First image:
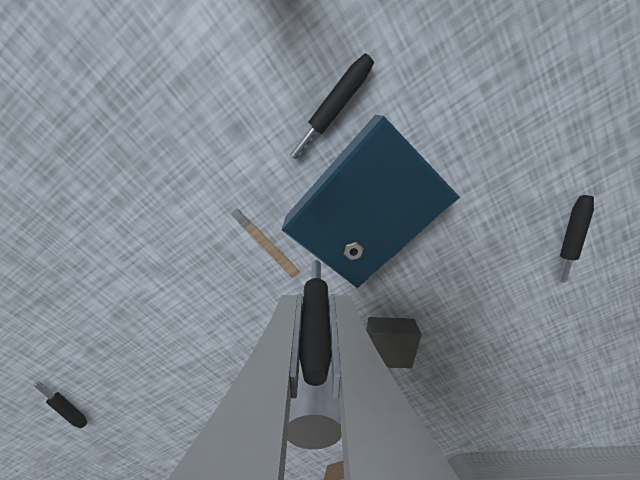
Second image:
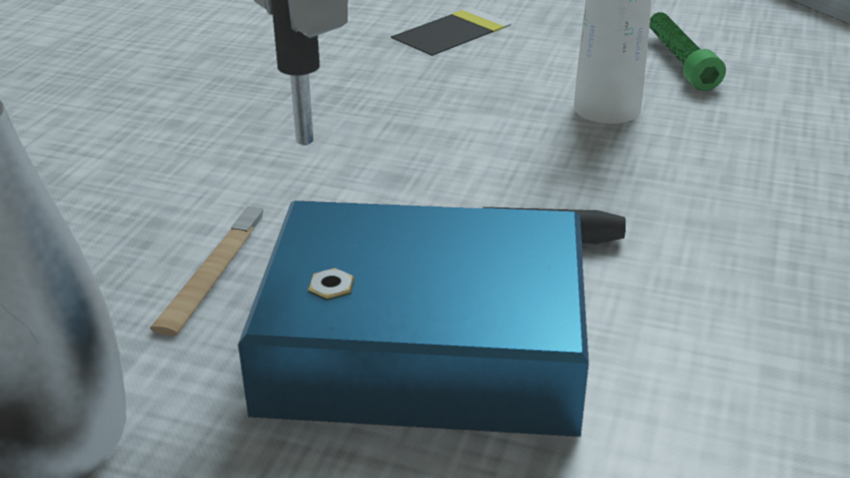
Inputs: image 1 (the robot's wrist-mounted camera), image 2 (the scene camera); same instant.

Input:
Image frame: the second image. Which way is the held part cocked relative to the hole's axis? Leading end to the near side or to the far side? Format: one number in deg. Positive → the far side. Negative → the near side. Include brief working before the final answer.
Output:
If it were straight, the held part would be seen about 61° from end-on
It's seen about 61° from end-on
Its back end leans 61 - 61 = 0°
So: 0
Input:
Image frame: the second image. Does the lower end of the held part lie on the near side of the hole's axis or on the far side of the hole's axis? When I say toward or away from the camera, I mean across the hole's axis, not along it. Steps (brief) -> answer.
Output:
The second image: leading end at [305, 142], hole at [331, 281]
The first image: leading end at [316, 263], hole at [353, 251]
Let g be the gap along the axis, d the offset away from the second image's camera, and s the offset to the right in the second image
s ≈ -3.3 mm
In the second image it looks 30.7 mm out along the axis: 0.81 g + 0.59 d + 0.01 s = 30.7
In the first image it looks 1.0 mm out along the axis: 0.49 g - 0.61 d - 0.63 s = 1.0
Solving: g = 23.1 mm, d = 20.3 mm
So: far side
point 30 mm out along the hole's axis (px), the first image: [362, 285]
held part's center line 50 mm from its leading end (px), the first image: [315, 359]
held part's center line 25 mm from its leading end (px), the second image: [296, 35]
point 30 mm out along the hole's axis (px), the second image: [322, 160]
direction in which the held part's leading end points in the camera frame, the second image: [0.01, 0.83, 0.56]
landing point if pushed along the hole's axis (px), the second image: [312, 231]
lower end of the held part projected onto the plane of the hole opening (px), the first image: [316, 240]
